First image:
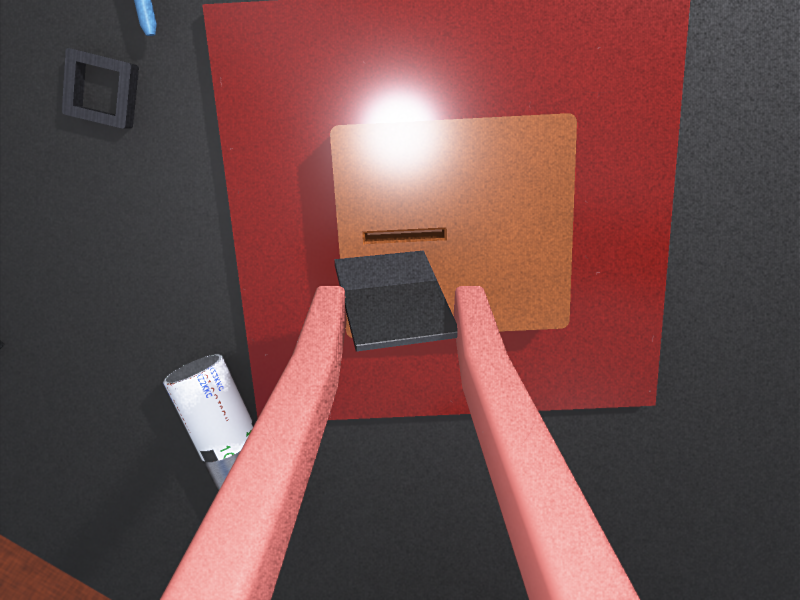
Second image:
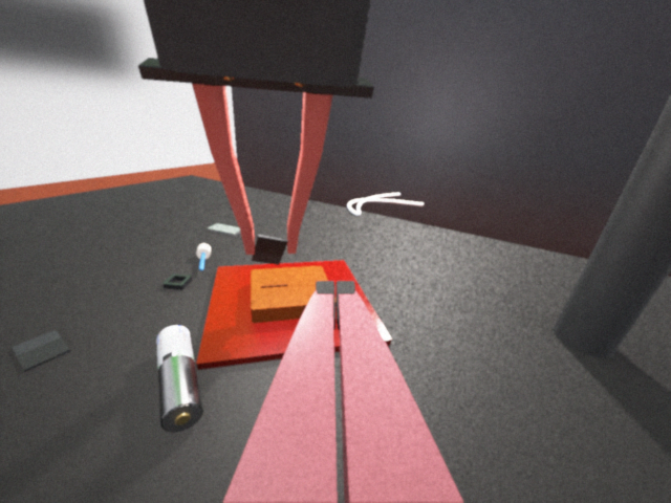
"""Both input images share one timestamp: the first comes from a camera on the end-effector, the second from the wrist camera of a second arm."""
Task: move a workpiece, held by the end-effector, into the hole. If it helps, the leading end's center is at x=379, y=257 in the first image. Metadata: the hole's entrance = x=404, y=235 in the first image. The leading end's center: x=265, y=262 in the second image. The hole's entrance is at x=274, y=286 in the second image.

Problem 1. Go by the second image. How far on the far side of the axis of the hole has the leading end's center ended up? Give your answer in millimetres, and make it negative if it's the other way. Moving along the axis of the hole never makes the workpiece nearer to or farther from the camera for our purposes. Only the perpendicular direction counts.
-1.1
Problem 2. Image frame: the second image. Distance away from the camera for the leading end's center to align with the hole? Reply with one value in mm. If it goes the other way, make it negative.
+1.1
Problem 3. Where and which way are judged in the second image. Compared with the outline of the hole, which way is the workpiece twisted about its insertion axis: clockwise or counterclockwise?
It's twisted clockwise.
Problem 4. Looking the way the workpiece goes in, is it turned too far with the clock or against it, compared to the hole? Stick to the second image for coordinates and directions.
With it
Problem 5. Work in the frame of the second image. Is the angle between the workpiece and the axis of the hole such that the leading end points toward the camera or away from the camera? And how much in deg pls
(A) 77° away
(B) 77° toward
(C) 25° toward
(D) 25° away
D
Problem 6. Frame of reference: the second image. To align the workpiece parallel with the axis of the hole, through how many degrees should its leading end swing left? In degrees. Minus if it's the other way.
-13
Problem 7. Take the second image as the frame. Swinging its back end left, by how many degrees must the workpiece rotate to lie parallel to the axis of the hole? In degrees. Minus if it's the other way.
+13
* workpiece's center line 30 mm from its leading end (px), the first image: x=406, y=335
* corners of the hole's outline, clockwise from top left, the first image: x=364, y=233, x=444, y=229, x=444, y=238, x=365, y=242
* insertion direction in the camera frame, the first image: [0.00, -0.28, 0.96]
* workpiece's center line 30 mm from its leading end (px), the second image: x=272, y=239
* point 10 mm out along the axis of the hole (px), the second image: x=273, y=276
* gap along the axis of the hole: 25.6 mm
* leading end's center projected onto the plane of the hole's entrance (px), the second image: x=266, y=287
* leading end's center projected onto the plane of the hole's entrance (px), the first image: x=382, y=239
